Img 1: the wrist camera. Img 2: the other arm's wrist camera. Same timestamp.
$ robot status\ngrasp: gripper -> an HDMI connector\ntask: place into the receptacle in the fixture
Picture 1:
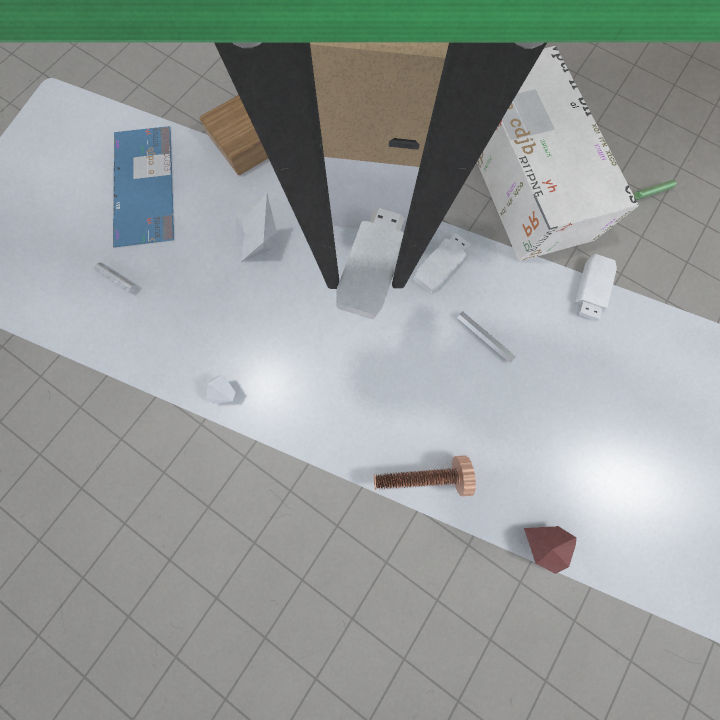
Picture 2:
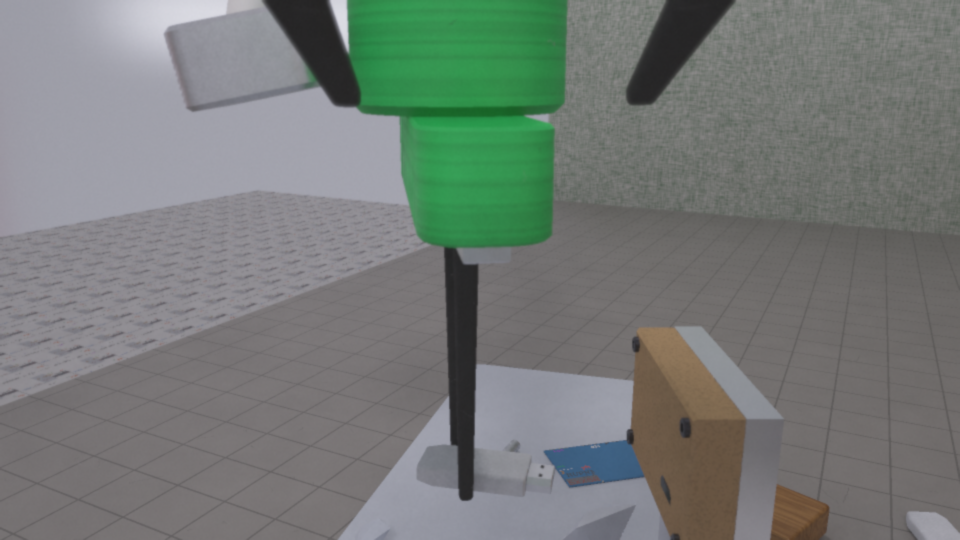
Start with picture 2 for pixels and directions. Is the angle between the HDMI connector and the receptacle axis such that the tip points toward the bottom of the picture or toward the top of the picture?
Down

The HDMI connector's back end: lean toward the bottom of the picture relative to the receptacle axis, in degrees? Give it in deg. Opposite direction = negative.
-6

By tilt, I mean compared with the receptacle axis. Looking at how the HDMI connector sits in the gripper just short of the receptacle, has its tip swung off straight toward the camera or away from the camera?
Its tip has swung 10° toward the camera.

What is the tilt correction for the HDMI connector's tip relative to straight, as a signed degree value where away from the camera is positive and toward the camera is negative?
+10°

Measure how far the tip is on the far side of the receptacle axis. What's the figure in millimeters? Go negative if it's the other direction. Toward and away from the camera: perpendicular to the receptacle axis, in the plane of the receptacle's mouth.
+2

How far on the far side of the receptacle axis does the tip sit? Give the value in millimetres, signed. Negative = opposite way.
+2
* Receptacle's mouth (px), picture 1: [404, 143]
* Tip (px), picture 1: [389, 213]
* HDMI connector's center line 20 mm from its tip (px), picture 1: [375, 252]
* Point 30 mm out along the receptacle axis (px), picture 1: [398, 199]
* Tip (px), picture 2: [553, 478]
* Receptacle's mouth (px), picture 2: [665, 488]
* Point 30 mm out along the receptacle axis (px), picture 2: [580, 488]
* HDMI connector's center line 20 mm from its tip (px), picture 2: [497, 471]
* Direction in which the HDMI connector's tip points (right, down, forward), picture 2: [0.98, 0.07, -0.18]
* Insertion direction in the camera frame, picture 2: [1.00, 0.00, 0.01]
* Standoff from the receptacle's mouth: 40 mm
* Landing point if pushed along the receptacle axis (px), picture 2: [663, 478]
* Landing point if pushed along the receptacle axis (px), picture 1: [397, 139]
